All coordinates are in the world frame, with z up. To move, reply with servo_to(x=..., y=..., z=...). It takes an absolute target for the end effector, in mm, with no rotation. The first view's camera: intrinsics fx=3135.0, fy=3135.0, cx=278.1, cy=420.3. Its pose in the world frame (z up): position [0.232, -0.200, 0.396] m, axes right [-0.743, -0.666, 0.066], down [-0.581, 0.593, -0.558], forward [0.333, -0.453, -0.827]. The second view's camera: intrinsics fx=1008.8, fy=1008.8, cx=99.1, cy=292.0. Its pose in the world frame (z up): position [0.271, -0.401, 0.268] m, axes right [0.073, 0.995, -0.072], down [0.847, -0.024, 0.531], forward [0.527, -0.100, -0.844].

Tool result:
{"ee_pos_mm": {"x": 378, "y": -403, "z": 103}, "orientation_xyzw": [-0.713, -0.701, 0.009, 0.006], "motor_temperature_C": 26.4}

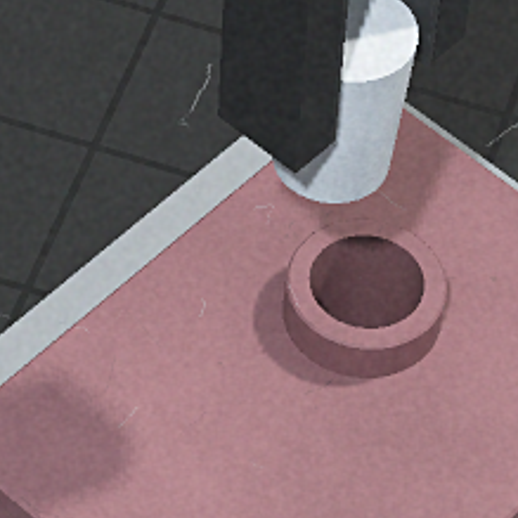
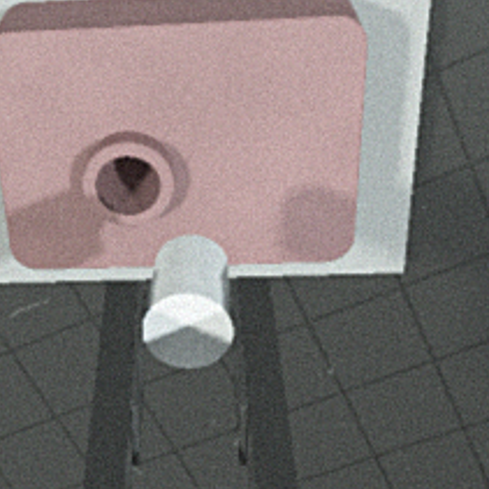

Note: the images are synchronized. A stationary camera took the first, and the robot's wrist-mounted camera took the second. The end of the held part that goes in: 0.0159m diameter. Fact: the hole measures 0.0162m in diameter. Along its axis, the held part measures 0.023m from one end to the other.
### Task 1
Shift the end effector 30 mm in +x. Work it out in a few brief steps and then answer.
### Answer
Now at {"x": 378, "y": -403, "z": 103}
Move by {"x": 30, "y": 0, "z": 0}
x: 378 + 30 = 408
y: -403 + 0 = -403
z: 103 + 0 = 103
Answer: servo_to(x=408, y=-403, z=103)
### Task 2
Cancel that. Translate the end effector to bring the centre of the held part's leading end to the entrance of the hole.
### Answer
servo_to(x=380, y=-418, z=60)
